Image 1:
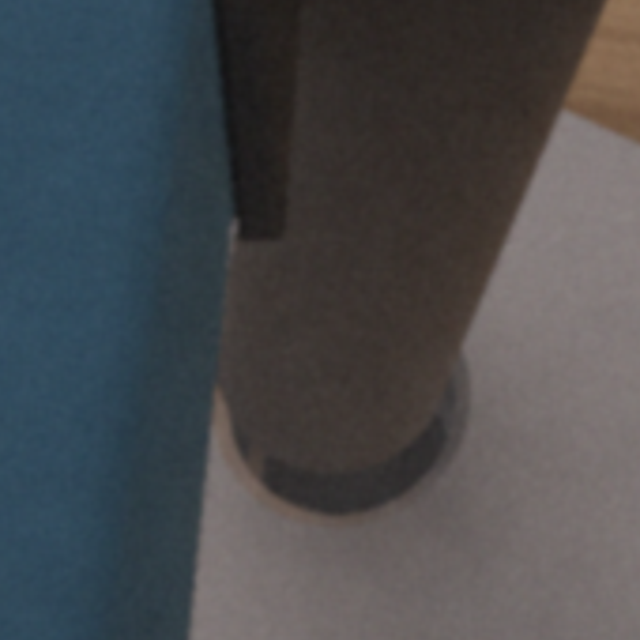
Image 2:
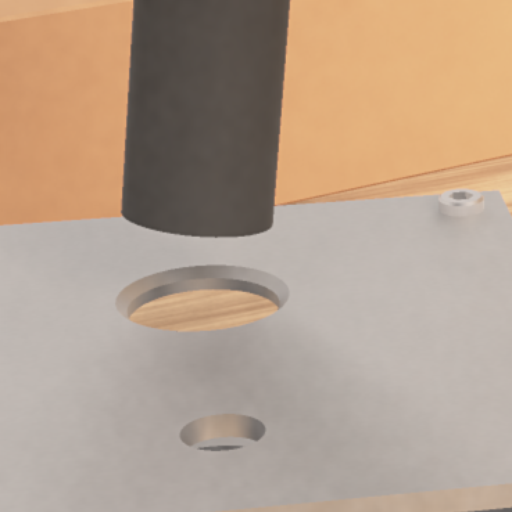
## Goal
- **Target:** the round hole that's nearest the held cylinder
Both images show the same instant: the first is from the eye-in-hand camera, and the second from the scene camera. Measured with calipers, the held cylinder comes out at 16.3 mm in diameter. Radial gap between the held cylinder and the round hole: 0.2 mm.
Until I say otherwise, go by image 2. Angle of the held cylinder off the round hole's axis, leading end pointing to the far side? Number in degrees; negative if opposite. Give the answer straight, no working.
-6
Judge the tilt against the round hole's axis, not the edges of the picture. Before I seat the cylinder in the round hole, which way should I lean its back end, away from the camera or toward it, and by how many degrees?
Toward the camera, by 6 degrees.
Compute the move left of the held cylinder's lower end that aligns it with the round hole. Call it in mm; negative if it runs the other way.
0
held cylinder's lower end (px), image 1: [331, 355]
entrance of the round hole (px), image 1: [340, 394]
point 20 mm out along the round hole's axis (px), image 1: [319, 302]
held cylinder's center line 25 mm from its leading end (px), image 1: [372, 217]
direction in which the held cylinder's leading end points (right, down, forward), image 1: [-0.14, 0.56, 0.82]
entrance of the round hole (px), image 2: [202, 297]
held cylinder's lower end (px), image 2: [197, 217]
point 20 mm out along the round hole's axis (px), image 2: [189, 125]
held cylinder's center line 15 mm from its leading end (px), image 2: [206, 82]
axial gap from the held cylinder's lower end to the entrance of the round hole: 9 mm
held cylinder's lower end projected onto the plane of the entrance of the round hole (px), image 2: [203, 297]
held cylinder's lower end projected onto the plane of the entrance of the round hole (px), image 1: [340, 396]
